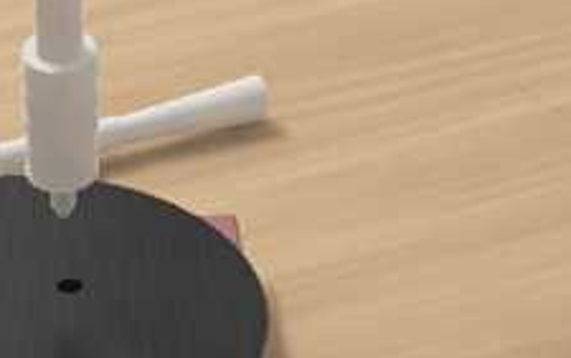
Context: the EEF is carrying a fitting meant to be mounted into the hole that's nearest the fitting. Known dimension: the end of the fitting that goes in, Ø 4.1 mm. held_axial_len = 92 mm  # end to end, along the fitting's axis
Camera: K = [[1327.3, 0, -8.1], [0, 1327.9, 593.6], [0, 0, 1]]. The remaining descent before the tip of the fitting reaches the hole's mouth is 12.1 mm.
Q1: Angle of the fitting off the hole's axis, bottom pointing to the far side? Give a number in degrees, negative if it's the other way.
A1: +9

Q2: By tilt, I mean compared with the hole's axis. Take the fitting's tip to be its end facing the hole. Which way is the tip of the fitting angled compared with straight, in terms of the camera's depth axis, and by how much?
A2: Away from the camera, 9°

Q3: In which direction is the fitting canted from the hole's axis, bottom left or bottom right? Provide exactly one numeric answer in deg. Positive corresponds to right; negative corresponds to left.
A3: -1

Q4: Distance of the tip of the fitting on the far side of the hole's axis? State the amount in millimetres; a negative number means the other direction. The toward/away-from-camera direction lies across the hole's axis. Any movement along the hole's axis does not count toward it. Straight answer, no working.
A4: +2.3
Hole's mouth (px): (70, 285)
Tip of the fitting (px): (63, 214)
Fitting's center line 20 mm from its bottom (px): (60, 108)
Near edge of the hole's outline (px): (70, 293)
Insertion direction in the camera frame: [0.07, 0.68, 0.73]
